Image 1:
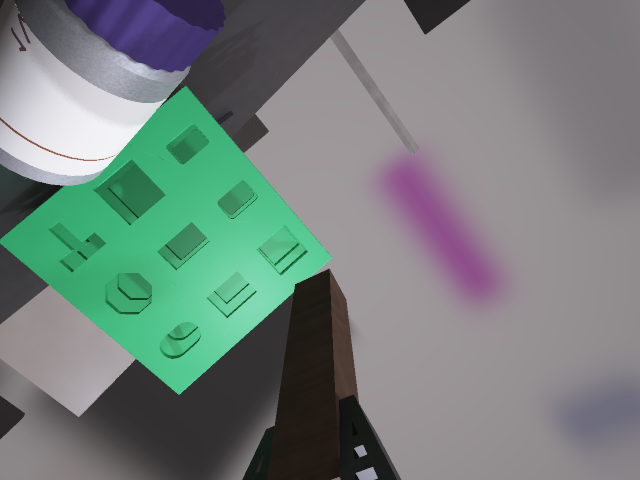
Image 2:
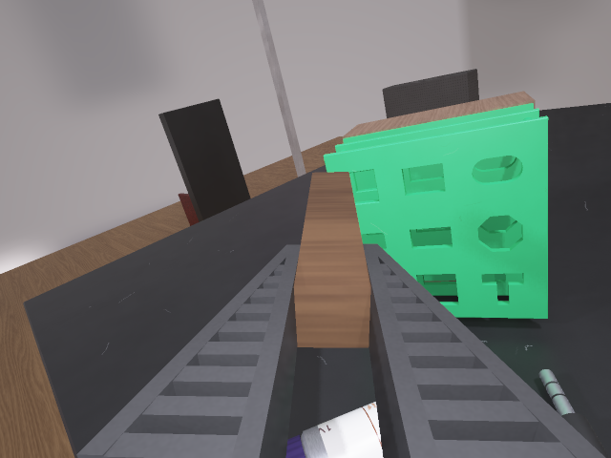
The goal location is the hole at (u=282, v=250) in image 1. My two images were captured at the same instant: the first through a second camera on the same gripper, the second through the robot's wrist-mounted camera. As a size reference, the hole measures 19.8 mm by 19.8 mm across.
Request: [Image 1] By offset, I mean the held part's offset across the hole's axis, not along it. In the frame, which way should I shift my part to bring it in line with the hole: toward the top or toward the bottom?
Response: top
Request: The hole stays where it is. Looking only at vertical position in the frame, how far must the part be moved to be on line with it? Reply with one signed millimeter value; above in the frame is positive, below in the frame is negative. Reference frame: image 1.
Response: +11.3 mm
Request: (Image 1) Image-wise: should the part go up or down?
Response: Up
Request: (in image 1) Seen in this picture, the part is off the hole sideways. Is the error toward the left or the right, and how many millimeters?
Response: Toward the right, 10.4 mm
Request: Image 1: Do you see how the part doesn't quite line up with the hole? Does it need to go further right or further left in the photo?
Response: It needs to go further left.
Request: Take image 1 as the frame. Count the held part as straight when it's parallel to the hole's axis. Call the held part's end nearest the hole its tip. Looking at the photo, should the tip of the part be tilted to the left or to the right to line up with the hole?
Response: To the left.
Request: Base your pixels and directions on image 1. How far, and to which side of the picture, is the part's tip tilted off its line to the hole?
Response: 13.9° to the right
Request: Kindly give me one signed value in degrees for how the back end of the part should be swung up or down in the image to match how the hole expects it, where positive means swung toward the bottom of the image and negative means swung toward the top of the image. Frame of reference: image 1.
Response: -10.4°
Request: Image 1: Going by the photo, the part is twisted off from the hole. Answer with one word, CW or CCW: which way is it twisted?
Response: CW
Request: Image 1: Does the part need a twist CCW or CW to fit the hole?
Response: It needs an 11.8° twist CCW.
